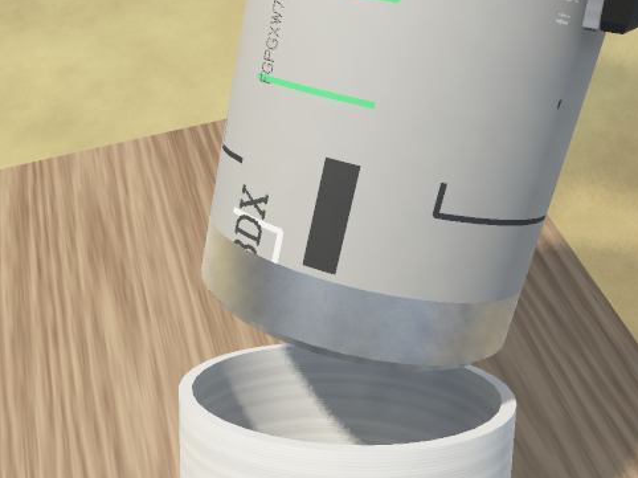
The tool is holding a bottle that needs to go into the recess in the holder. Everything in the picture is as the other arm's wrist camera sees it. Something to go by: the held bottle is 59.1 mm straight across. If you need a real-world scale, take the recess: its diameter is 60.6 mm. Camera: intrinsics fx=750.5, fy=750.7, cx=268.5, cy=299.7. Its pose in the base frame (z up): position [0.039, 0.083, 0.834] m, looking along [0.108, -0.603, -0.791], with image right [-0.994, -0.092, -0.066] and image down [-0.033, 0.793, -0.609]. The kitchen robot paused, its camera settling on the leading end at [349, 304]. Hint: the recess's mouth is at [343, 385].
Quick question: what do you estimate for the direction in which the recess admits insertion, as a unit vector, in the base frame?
[0.00, 0.65, -0.76]
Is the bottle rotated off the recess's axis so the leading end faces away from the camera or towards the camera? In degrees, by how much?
7° away
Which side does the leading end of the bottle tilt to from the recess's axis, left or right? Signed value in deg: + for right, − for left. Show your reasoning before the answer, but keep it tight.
Leading end at [349, 304]
50 mm back along its center line: [415, 37]
If it were straight, that would be at [358, 34]
The difference has a component of 55.1 px right
At about 5.72 px/mm, that's 55.1 / 5.72 = 9.6 mm
Its tail end leans asin(9.6 / 50) = 11° that way, so its leading end points left
=> -11
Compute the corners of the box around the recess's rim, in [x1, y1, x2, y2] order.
[193, 344, 501, 445]
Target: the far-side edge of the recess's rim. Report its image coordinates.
[345, 345]
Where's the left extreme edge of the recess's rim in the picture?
[195, 378]
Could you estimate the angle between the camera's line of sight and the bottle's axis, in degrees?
71
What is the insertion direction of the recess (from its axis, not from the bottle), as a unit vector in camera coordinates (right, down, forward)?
[-0.01, 0.98, 0.21]
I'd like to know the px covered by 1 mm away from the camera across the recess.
1.6
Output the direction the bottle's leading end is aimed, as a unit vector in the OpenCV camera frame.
[-0.19, 0.92, 0.34]
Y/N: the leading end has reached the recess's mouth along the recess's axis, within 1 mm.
No
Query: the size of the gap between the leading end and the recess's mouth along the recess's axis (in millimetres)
16.6
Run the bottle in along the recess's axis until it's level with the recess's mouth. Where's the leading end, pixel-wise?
[347, 385]
